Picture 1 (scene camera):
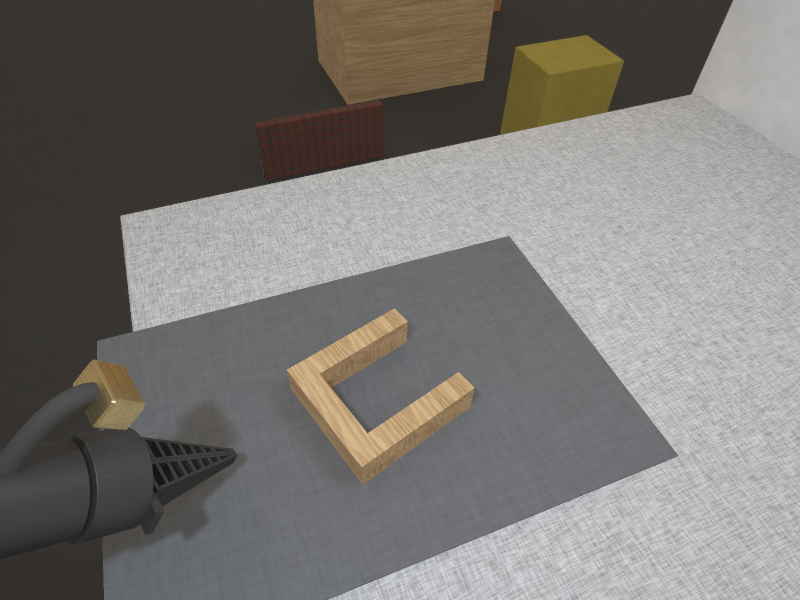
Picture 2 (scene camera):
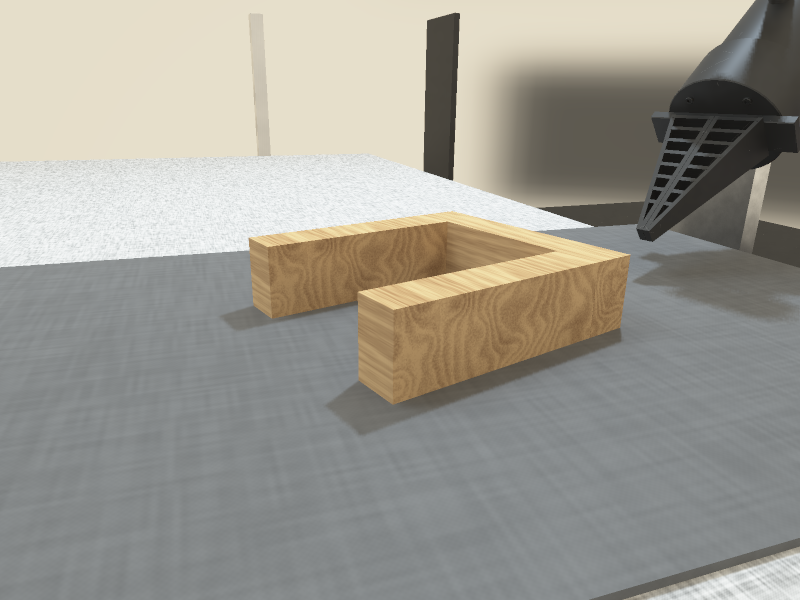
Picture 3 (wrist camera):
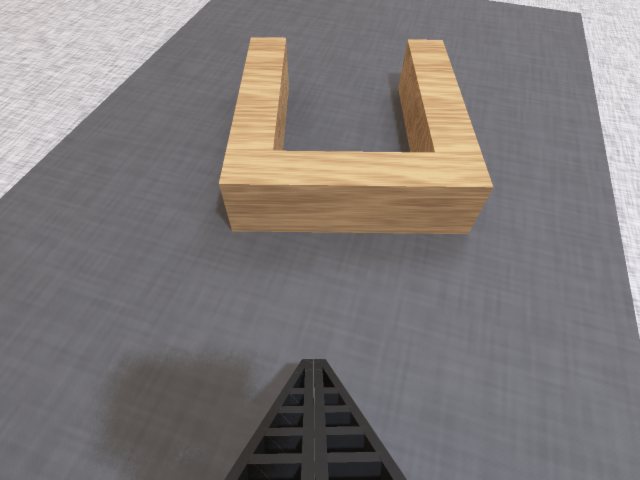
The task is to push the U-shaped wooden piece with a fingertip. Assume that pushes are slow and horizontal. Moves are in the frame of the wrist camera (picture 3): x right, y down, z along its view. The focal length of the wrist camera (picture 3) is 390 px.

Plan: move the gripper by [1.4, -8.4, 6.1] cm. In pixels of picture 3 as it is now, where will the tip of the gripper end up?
[344, 162]

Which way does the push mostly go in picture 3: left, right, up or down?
up

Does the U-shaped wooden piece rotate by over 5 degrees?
No.

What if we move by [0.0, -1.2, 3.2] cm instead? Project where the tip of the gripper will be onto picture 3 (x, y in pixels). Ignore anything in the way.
[314, 317]

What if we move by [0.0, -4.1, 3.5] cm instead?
[315, 249]

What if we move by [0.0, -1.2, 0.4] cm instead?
[313, 333]
